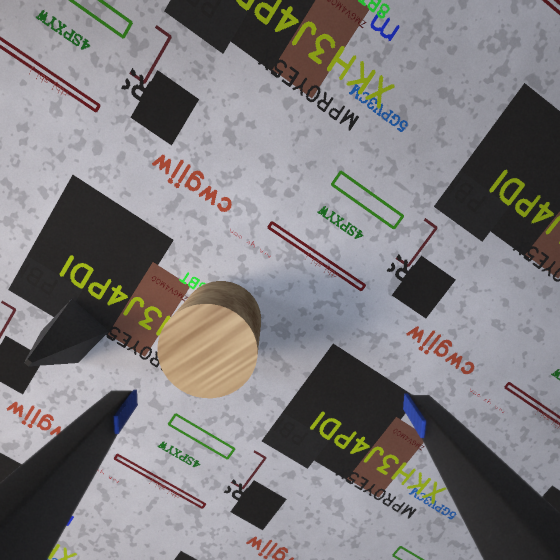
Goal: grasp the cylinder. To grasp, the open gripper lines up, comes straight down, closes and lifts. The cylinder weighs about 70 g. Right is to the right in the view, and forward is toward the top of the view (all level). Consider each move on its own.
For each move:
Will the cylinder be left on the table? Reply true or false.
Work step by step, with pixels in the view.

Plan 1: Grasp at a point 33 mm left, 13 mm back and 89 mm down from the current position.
Open fingertips: (132, 342) and (292, 344)
Their height above the table: 41 mm
Way in: clear.
The fingers overlap it by 16 mm from their tips.
Width at the pads: 50 mm
Once gripped, the pads press on it head-on.
Weight: about 70 g
Center of mass: (215, 333), 2 mm horizontally from the middle of where it's gripped
The pads can hold that.
Answer: false

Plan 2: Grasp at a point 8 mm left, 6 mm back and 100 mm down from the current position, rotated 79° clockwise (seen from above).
Open fingertips: (245, 248) and (272, 393)
Their height above the table: 30 mm
Way in: clear.
The fingers overlap it by 27 mm from their tips.
They only catch its edge, so the first finger pushes it aside.
Answer: true

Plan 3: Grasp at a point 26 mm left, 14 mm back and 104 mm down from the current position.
Open fingertips: (152, 334) and (303, 336)
Their height above the table: 26 mm
Way in: clear.
The fingers overlap it by 31 mm from their tips.
Width at the pads: 50 mm
Once gripped, the pads press on it head-on.
Weight: about 70 g
Center of mass: (215, 333), 2 mm horizontally from the middle of where it's gripped
The pads can hold that.
Answer: false
